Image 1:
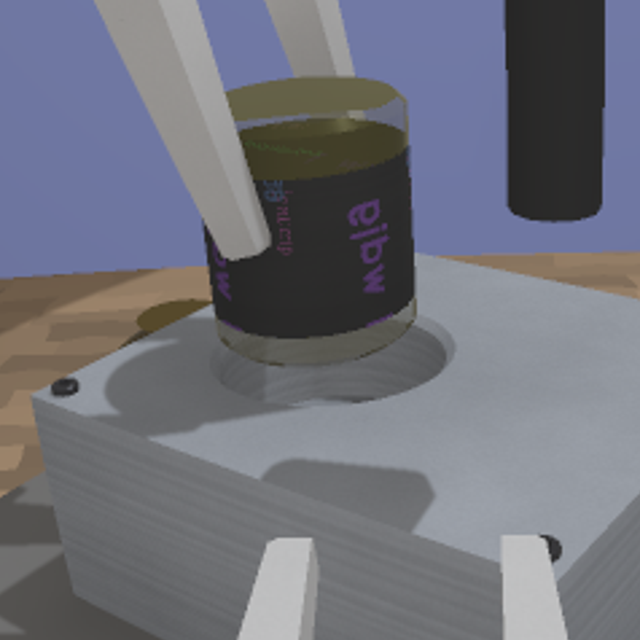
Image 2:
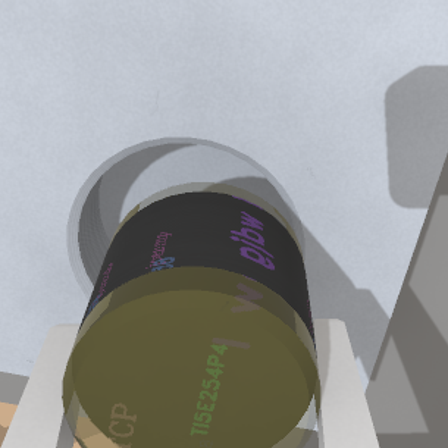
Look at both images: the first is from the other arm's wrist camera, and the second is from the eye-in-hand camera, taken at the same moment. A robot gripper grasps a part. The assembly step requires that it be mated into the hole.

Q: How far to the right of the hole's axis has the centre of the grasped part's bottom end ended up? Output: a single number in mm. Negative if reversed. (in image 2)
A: 5.3

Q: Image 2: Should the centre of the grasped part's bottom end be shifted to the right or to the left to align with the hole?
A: left

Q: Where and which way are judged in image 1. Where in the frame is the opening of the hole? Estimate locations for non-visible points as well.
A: (332, 350)

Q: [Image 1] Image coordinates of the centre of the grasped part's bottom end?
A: (317, 325)

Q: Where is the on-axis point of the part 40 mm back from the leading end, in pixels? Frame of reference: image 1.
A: (301, 139)

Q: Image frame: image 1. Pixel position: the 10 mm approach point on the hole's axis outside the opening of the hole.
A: (329, 306)

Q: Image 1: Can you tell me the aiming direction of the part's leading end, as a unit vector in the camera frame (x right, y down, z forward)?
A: [-0.01, 0.86, 0.51]

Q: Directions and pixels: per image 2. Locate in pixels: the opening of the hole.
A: (186, 250)

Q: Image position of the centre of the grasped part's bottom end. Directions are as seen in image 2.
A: (207, 268)

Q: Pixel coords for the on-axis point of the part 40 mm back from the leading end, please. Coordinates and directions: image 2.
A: (195, 378)

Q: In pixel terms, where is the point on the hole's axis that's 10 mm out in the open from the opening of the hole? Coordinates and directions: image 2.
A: (180, 271)

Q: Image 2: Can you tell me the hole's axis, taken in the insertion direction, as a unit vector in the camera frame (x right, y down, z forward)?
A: [-0.02, -0.44, 0.90]

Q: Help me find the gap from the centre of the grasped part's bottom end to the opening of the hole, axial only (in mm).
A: 7.9 mm

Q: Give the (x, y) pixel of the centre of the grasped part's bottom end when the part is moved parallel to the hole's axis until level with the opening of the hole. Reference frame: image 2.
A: (210, 252)

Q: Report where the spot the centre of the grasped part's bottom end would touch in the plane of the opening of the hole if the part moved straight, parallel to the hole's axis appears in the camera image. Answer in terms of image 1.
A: (319, 359)

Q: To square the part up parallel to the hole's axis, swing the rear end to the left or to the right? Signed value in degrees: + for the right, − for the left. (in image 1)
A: 1

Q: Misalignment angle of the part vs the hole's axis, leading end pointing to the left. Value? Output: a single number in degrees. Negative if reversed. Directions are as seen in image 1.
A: -1
